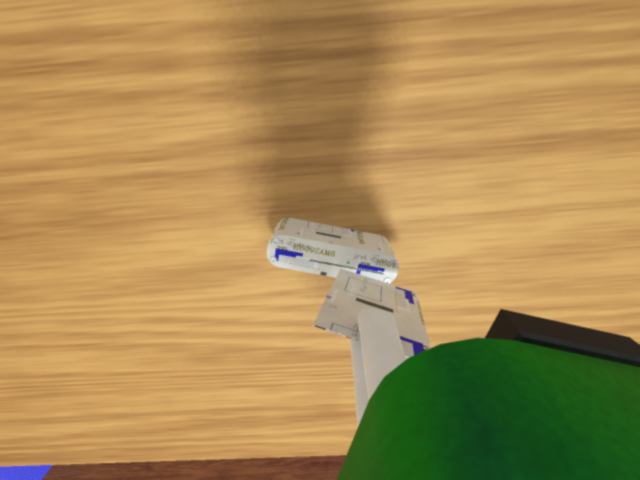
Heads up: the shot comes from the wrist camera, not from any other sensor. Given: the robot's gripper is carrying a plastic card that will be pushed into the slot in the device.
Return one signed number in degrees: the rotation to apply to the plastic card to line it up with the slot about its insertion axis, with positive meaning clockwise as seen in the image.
-2
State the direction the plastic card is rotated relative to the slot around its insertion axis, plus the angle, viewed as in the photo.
clockwise, 2°
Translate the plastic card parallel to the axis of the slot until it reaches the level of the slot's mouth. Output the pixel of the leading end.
(375, 273)
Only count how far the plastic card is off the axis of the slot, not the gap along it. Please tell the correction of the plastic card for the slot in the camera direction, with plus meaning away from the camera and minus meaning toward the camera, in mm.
-9.2 mm
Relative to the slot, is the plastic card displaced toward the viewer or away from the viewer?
Away from the viewer
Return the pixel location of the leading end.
(377, 280)
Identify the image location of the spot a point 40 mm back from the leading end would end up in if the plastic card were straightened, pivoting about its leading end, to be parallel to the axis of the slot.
(388, 315)
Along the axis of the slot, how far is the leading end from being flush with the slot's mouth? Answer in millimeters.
10.5 mm
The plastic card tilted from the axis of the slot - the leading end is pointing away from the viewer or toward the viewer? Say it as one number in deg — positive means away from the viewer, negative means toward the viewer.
+13
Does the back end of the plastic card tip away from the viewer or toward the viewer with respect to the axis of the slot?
Toward
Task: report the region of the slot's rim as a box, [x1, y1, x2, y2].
[310, 259, 383, 274]
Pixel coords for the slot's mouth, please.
(347, 267)
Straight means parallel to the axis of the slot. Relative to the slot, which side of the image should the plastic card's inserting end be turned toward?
Left
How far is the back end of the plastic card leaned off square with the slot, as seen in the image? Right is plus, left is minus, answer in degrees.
-8°
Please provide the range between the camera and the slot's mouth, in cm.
22.8 cm
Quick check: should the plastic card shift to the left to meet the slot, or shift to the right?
It should shift to the left.
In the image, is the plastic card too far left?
No
